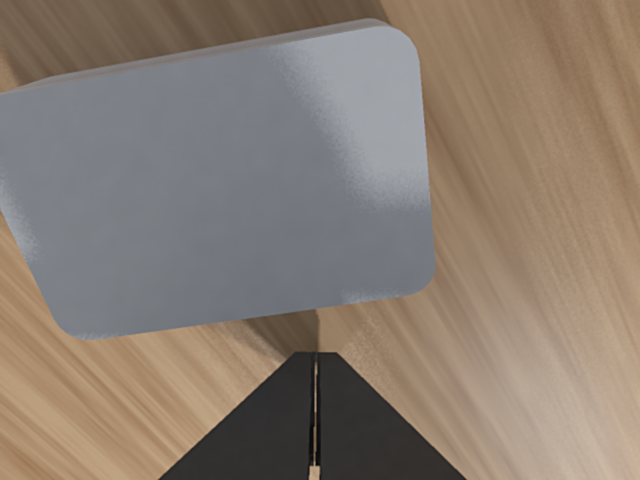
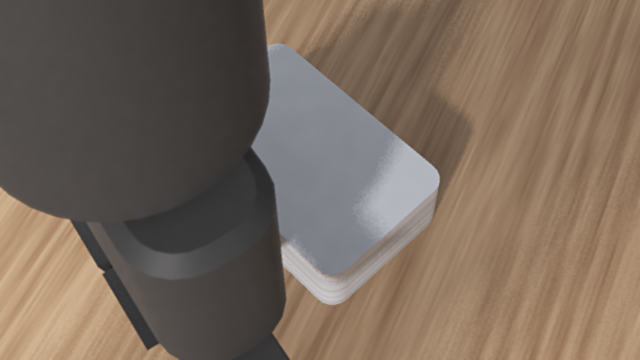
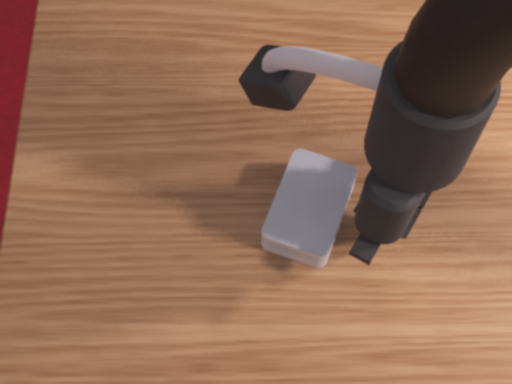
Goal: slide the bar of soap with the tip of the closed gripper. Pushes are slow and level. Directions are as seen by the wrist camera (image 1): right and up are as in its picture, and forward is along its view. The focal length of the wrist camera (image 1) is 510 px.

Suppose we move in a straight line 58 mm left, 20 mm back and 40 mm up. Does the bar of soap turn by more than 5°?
Yes.

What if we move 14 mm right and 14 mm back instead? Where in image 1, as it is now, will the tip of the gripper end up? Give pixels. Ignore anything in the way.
(372, 386)

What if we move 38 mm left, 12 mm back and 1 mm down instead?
(156, 386)
